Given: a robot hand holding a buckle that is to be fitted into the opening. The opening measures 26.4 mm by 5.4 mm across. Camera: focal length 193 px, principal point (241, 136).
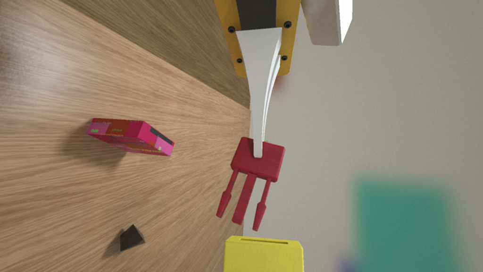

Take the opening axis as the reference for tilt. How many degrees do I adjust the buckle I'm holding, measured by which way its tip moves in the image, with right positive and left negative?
16°

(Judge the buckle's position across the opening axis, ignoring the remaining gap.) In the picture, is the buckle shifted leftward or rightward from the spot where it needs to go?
It's shifted leftward.

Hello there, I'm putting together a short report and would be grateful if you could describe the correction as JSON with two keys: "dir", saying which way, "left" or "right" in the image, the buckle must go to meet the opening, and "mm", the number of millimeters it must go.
{"dir": "right", "mm": 14.9}

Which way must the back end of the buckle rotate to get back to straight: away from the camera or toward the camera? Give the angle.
Toward the camera, 14°
